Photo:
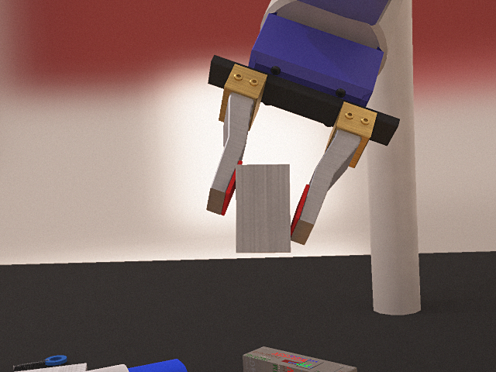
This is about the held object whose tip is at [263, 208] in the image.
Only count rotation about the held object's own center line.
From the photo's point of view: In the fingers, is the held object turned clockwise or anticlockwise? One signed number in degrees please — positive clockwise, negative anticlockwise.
-20

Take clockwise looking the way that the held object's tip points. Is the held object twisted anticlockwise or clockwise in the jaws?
clockwise

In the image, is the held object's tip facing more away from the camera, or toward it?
toward

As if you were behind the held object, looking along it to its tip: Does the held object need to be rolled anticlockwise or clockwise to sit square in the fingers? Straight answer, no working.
anticlockwise
